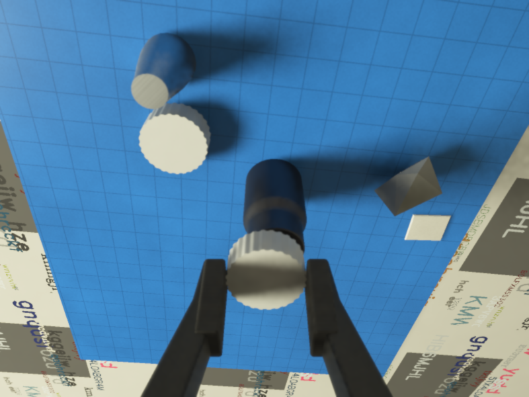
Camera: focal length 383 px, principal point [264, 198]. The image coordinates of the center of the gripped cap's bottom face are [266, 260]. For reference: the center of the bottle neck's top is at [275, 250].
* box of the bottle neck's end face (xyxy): [247, 229, 303, 269]
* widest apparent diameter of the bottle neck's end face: 56 px
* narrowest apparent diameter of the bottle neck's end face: 40 px
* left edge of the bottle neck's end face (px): [247, 250]
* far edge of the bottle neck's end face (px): [275, 269]
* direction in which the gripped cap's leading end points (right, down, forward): [0.01, -0.52, 0.86]
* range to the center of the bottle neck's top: 15.8 cm
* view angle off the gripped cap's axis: 40 deg
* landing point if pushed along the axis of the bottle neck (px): [266, 250]
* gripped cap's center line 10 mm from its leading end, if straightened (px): [266, 280]
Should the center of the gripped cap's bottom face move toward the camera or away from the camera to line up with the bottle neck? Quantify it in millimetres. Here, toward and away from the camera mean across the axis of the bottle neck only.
0.1 mm away
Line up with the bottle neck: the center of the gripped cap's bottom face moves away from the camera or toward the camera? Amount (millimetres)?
0.1 mm away
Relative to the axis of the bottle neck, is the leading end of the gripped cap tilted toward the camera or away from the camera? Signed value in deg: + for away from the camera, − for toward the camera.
6
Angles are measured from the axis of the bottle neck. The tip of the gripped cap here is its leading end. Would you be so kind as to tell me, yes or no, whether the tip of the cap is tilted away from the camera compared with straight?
Yes
